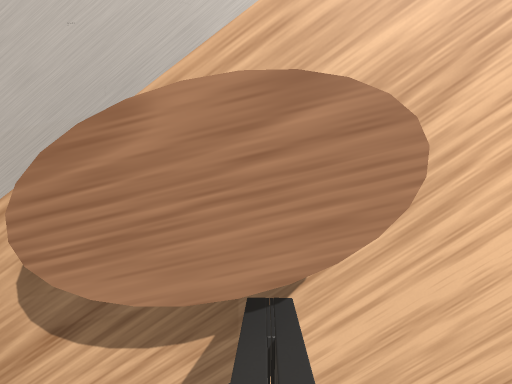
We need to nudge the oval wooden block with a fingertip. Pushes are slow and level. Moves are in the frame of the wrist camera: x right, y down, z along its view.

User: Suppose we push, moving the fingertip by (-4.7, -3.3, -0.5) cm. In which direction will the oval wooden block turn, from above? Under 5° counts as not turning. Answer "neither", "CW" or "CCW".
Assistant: CW
